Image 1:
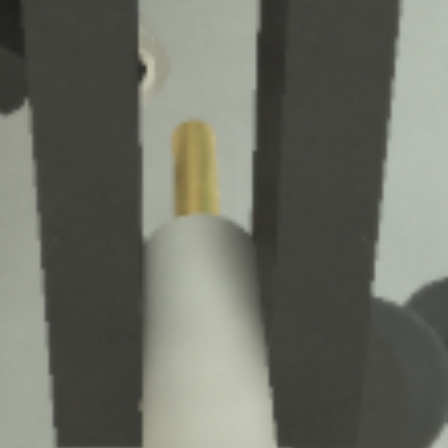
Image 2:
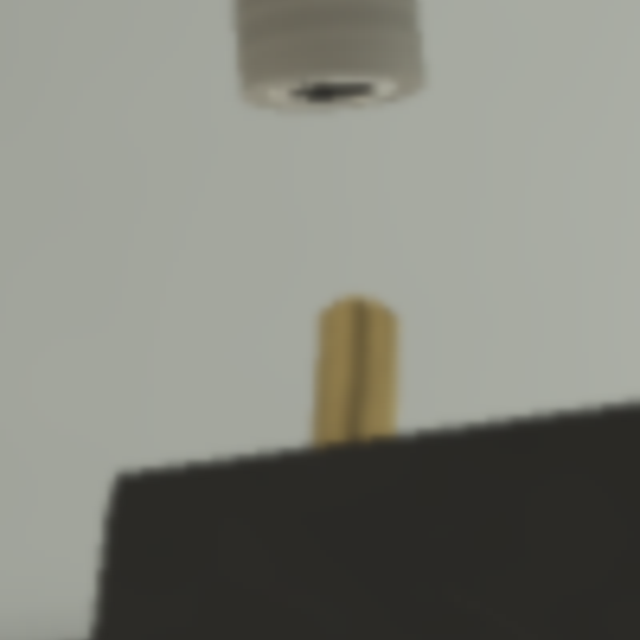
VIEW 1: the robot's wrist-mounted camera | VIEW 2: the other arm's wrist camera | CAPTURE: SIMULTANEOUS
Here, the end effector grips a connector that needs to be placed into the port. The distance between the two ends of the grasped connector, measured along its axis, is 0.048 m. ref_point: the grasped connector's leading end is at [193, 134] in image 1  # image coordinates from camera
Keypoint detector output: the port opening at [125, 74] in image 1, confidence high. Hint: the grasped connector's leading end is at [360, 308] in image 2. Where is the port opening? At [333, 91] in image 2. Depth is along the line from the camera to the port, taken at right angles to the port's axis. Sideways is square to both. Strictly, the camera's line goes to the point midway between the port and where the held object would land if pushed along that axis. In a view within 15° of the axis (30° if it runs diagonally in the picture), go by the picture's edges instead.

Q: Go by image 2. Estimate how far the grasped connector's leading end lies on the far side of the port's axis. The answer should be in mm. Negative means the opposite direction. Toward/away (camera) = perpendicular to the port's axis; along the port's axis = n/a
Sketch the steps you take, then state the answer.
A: Image 2: leading end at [360, 308], port at [333, 91]
Image 1: leading end at [193, 134], port at [125, 74]
Let g be the gap along the axis, d the offset away from image 2's camera, and s the offset to the right in image 2
s ≈ 0.4 mm
In image 2 it looks 10.2 mm out along the axis: 0.98 g + 0.21 d = 10.2
In image 1 it looks 2.4 mm across the axis (right is positive): 0.61 d + 0.79 s = 2.4
Solving: g = 9.7 mm, d = 3.4 mm
=> 3.4
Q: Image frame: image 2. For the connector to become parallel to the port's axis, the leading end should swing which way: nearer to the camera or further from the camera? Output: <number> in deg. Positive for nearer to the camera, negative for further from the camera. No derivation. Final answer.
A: 18
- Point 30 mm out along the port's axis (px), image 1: [247, 269]
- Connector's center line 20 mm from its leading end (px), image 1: [200, 275]
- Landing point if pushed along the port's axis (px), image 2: [341, 105]
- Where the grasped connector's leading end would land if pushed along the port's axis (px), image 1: [156, 78]
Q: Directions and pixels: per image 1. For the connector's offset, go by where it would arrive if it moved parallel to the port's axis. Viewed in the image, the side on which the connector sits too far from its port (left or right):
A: Right
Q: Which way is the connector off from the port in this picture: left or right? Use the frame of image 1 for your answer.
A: right
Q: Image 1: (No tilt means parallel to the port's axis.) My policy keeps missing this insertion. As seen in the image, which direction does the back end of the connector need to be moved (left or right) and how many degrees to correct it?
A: Right, 17 degrees
